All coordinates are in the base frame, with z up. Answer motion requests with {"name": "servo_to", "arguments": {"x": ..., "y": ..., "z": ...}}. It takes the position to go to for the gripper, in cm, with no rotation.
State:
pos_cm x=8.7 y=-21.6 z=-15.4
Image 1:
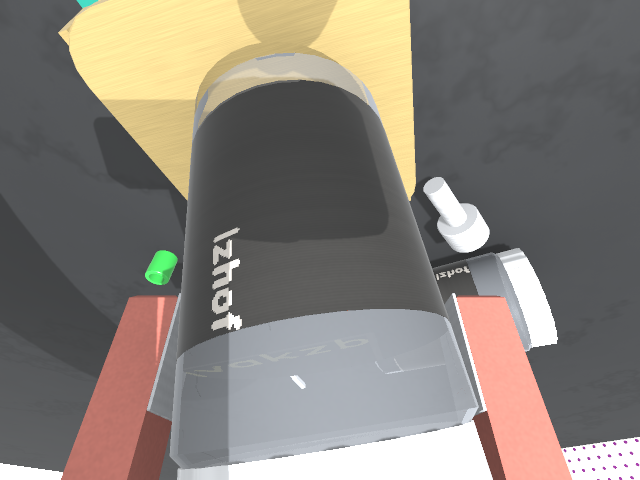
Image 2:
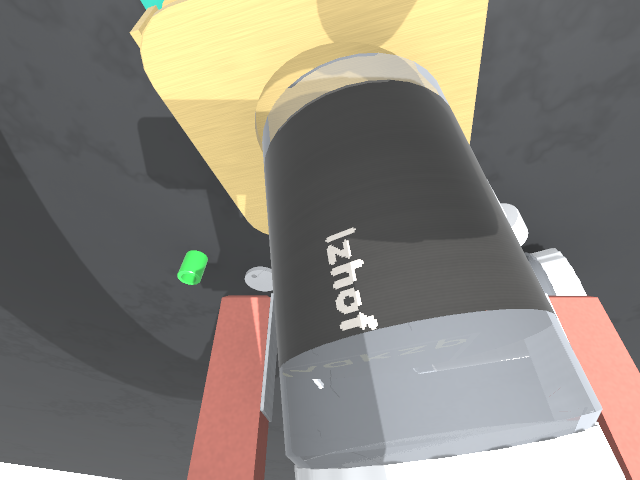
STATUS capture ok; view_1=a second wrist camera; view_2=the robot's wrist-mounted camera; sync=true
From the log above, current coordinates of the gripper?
x=8.7 y=-21.6 z=-15.4
